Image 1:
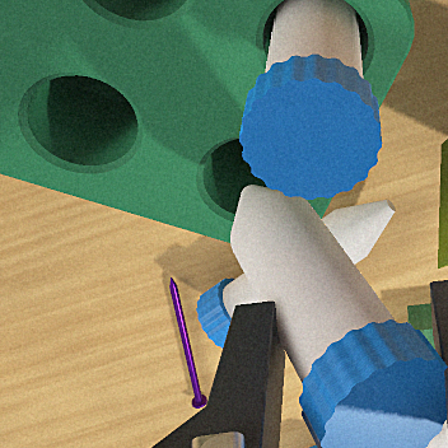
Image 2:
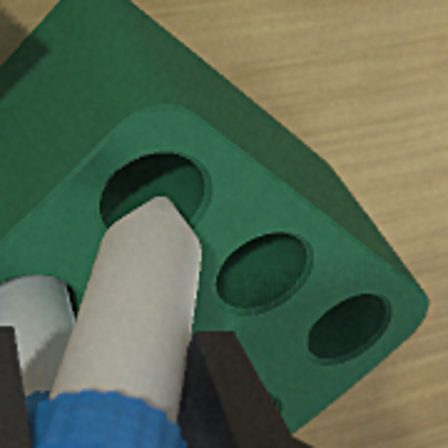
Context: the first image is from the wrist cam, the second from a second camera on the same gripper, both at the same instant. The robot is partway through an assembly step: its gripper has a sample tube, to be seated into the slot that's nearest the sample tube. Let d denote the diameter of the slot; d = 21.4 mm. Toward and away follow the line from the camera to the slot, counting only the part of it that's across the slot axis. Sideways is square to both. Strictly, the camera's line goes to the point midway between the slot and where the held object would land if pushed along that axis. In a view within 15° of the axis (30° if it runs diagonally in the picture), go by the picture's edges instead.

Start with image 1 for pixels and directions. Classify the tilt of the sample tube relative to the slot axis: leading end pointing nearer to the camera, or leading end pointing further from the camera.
Further
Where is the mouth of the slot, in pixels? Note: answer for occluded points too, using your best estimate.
[252, 181]
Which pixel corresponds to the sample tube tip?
[251, 193]
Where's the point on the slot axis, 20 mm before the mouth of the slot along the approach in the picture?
[243, 236]
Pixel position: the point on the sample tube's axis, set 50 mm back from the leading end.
[337, 332]
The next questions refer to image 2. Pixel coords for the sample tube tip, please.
[160, 206]
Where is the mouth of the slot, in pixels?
[154, 202]
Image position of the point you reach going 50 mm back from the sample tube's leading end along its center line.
[118, 387]
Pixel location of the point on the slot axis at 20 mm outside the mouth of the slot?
[182, 267]
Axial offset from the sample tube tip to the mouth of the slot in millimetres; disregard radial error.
2.9 mm
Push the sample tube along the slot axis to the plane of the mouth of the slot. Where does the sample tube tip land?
[156, 197]
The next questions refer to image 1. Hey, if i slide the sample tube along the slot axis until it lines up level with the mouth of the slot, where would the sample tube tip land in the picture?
[252, 186]
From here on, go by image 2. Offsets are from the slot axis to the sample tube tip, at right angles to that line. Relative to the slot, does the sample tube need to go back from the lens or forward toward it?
Back from the lens, 0.9 mm.
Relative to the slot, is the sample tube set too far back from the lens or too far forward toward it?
Too far forward toward the lens, 0.9 mm.
